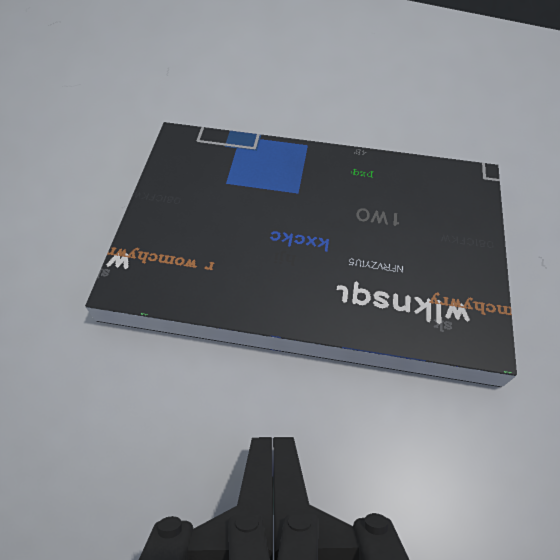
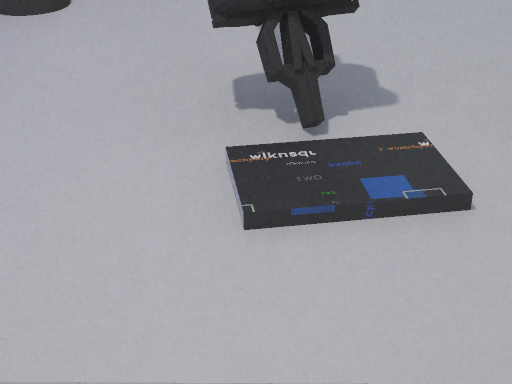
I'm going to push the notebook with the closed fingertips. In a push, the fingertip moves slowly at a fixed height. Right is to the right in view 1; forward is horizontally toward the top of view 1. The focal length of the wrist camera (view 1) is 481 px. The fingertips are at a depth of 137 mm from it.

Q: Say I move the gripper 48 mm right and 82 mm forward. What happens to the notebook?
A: It slides, and turns counterclockwise by about 35° (seen from above).
